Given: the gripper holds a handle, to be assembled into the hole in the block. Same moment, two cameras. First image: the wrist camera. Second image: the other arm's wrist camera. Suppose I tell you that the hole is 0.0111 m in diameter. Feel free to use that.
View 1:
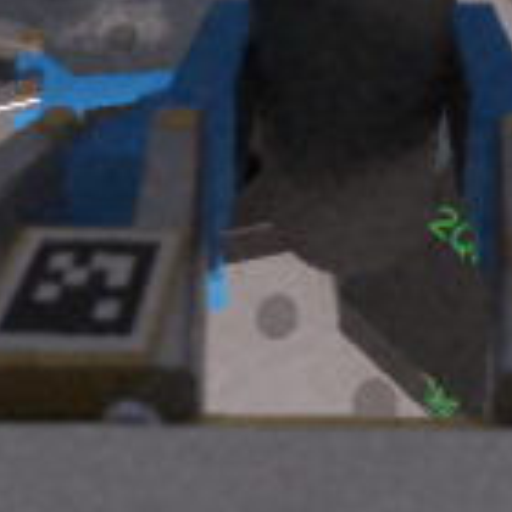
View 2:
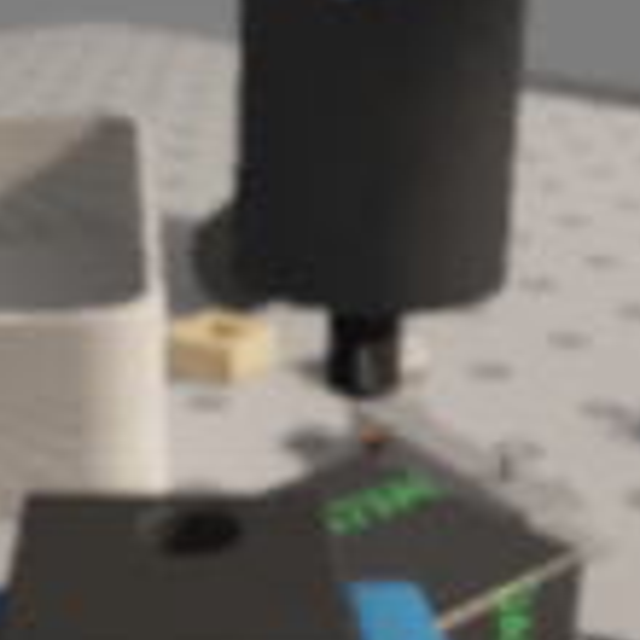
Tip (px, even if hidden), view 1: [348, 220]
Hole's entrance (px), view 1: [238, 160]
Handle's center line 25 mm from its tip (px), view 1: [349, 167]
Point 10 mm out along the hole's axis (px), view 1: [235, 140]
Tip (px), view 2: [361, 388]
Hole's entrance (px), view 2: [190, 529]
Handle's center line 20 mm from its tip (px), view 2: [369, 233]
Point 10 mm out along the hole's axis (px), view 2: [190, 448]
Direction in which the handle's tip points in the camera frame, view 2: [0.00, 0.93, 0.36]
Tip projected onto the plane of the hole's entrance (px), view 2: [358, 446]
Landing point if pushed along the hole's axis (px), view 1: [348, 235]
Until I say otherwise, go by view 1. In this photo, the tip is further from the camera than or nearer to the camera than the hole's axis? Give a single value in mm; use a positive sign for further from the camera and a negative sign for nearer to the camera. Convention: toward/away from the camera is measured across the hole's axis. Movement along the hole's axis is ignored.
-20.1
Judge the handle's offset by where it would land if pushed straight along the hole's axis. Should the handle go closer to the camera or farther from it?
Farther
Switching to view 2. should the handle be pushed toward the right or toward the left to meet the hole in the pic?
toward the left
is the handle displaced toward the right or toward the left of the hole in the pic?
toward the right
